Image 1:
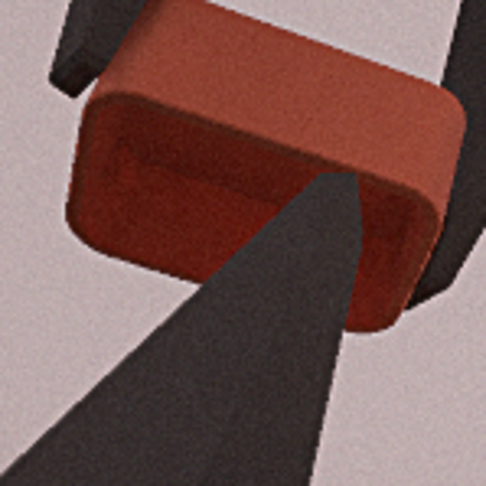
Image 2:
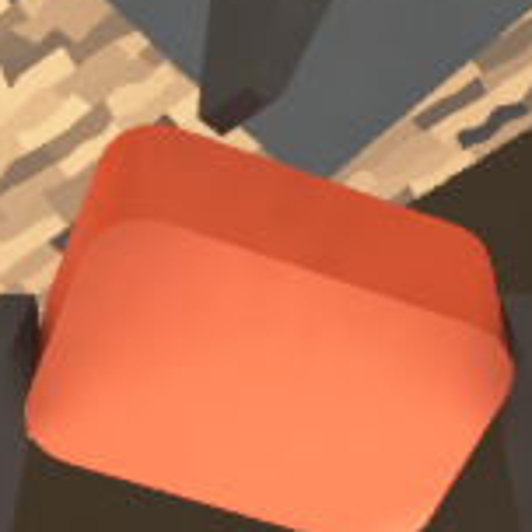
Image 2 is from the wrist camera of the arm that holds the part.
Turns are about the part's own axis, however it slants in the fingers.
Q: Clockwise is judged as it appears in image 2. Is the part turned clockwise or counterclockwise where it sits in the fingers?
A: clockwise

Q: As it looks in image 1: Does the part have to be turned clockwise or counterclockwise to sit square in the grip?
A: clockwise

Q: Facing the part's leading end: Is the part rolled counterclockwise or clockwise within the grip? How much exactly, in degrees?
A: 22° counterclockwise
